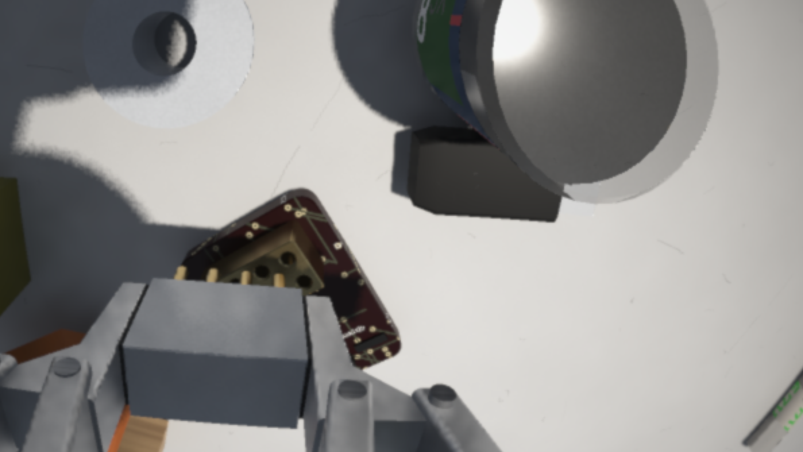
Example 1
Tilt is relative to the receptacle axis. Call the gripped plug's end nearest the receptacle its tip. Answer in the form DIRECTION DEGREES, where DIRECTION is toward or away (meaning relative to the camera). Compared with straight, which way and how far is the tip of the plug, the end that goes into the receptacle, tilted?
away 4.5
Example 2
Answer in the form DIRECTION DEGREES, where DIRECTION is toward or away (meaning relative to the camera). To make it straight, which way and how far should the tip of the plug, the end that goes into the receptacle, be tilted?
toward 4.5
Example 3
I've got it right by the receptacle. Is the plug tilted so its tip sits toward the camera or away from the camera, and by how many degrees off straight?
Tip away from the camera, 4.5°
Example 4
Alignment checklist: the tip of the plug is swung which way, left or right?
left
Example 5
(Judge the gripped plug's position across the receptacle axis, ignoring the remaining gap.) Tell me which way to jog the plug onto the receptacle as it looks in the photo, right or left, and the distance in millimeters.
Right, 7.0 millimeters
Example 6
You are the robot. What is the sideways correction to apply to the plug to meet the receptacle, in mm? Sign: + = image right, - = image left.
+7.0 mm
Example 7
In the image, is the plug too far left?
Yes
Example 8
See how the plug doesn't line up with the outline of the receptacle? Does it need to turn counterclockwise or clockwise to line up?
counterclockwise
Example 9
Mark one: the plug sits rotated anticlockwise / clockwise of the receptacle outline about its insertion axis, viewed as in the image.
clockwise
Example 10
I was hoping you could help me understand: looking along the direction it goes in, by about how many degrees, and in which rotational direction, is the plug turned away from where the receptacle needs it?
37.4° clockwise
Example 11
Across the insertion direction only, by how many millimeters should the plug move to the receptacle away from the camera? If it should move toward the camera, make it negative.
+2.9 mm
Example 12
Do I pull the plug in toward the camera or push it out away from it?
Push it out away from the camera, 2.9 mm.
